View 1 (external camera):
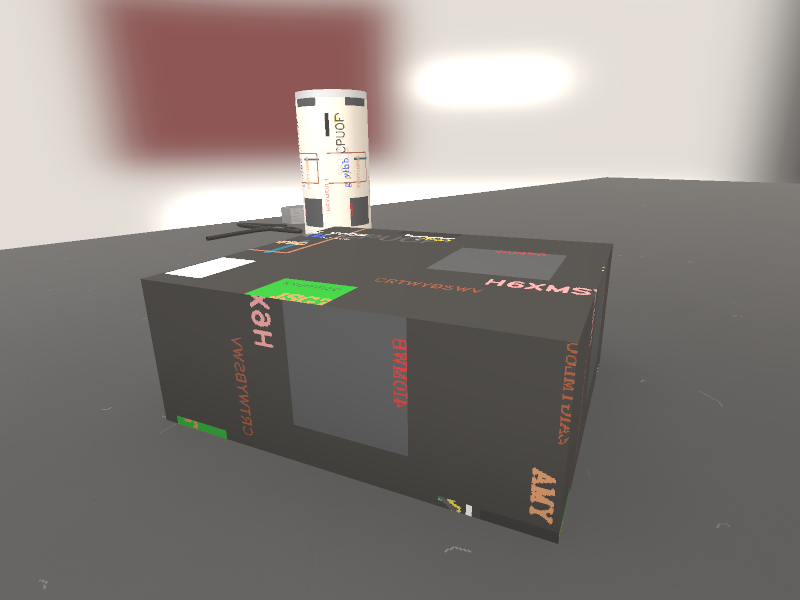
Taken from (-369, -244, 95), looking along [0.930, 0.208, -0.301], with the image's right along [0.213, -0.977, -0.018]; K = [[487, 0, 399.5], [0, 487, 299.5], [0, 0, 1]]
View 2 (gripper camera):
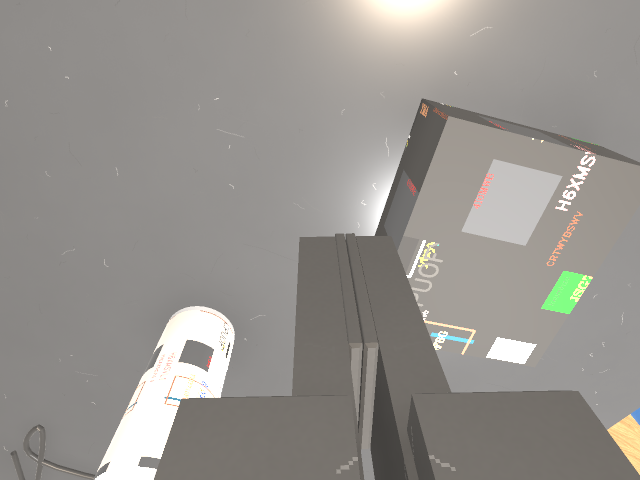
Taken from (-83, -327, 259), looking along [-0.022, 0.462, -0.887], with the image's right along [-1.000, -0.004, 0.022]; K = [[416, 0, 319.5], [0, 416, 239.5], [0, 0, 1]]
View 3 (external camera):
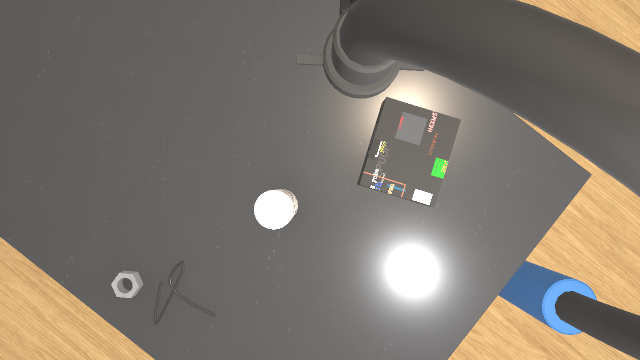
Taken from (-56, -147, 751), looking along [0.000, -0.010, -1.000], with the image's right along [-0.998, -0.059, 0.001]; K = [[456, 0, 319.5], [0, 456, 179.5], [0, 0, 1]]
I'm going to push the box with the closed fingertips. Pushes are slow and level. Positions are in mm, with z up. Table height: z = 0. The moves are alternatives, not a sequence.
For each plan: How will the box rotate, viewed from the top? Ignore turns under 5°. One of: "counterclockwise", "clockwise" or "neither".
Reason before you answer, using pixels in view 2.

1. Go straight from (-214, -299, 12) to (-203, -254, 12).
Center of mass: (481, 240)
Path: (542, 81) to (506, 158)
The line of the push goes through the center of mass.
That leaves almost no lever to turn it.
Answer: neither

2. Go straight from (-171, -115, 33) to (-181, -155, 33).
Center of mass: (481, 240)
Path: (433, 354) to (455, 309)
Looking along the push, its line passes 2 mm right of the center of mass.
That leaves almost no lever to turn it.
Answer: neither
